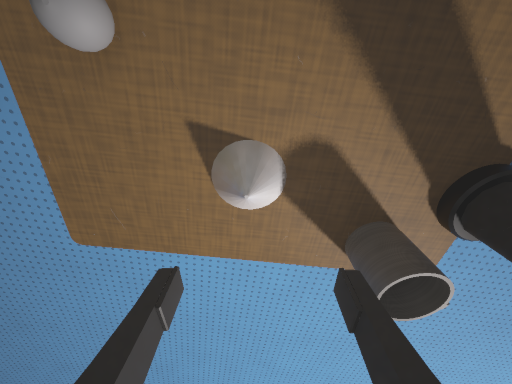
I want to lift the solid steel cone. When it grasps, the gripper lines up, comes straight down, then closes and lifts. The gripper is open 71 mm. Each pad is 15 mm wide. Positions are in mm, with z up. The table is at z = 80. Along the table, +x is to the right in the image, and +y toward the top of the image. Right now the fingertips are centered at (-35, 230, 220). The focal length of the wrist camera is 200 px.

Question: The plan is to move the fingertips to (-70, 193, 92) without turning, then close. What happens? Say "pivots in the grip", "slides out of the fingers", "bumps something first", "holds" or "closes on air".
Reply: bumps something first
